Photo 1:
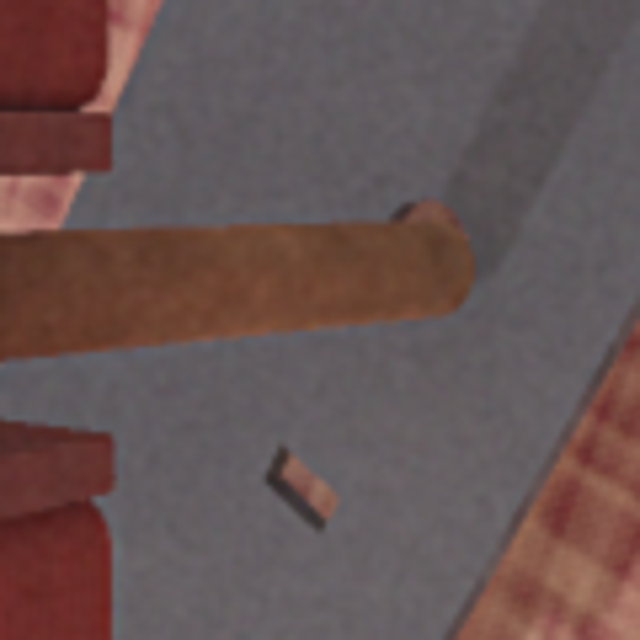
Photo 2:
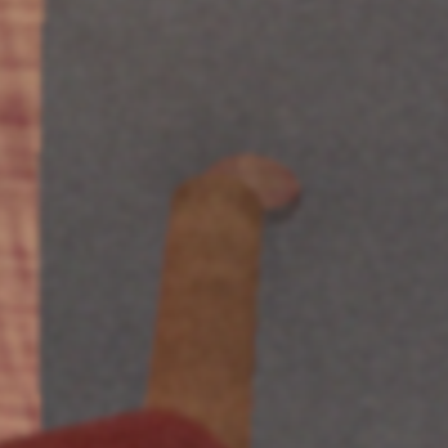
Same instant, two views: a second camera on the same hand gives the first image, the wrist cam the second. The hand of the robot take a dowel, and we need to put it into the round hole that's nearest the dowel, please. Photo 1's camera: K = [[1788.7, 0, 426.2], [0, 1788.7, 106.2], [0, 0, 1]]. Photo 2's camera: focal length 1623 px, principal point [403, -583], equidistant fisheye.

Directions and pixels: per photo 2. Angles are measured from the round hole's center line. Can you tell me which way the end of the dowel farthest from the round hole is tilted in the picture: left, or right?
Right
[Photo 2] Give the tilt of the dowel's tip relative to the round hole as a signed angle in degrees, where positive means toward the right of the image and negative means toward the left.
-2°
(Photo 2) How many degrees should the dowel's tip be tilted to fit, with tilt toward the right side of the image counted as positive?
2°
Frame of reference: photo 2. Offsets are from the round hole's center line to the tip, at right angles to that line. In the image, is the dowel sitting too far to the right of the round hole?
No
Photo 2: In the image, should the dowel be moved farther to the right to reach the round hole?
Yes
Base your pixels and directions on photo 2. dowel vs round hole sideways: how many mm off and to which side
1.7 mm, left
